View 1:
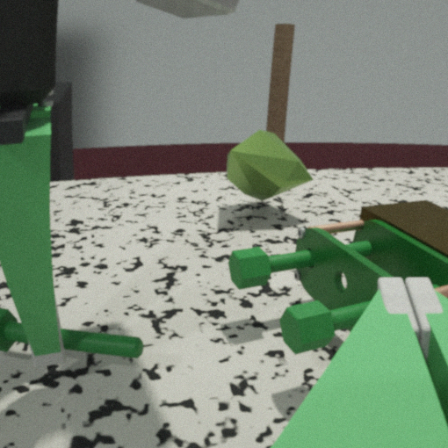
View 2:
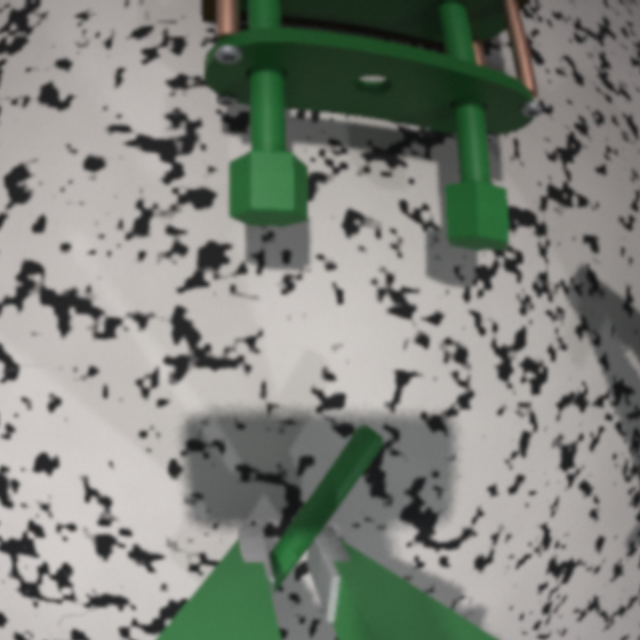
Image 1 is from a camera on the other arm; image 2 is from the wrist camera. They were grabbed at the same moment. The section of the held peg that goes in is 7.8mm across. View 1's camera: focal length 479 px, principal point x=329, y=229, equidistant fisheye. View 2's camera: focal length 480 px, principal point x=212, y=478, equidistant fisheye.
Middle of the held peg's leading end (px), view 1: x=141, y=347
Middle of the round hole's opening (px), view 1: x=340, y=281
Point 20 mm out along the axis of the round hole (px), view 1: x=299, y=290
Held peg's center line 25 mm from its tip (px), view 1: x=80, y=340
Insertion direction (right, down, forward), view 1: [0.84, -0.11, 0.53]
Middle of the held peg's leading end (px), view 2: x=374, y=430
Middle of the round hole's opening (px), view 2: x=373, y=85
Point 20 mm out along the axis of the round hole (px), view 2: x=378, y=156
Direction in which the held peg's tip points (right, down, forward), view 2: [0.51, -0.81, -0.30]
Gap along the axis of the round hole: 86 mm
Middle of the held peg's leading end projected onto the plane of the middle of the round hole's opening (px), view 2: x=375, y=104
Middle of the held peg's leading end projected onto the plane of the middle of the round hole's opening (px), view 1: x=341, y=305

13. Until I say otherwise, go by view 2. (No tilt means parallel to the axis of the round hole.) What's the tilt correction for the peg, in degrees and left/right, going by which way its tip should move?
29° left

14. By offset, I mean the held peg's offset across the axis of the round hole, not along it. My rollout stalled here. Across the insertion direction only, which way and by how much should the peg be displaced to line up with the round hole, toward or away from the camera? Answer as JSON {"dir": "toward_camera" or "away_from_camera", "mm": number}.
{"dir": "toward_camera", "mm": 10}

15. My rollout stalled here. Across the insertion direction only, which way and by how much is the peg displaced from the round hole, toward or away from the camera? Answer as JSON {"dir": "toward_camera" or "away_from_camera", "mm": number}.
{"dir": "away_from_camera", "mm": 10}
